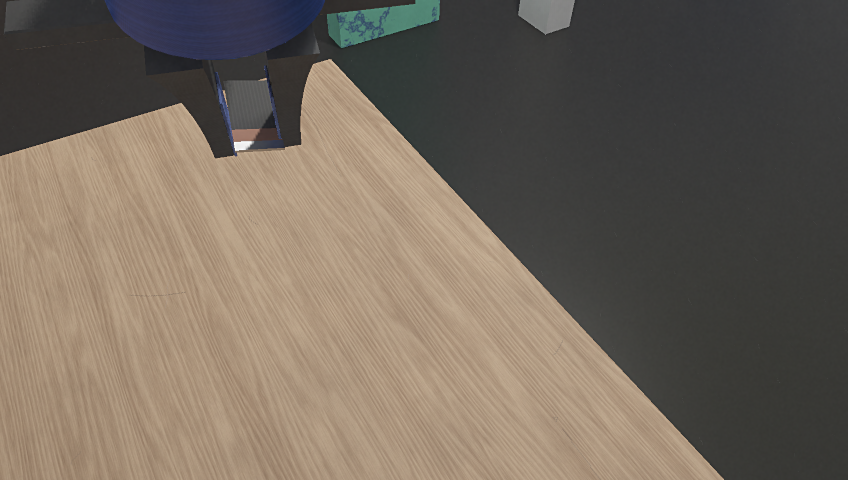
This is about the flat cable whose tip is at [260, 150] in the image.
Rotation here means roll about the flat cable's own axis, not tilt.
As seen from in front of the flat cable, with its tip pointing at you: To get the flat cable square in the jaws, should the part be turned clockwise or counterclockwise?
counterclockwise
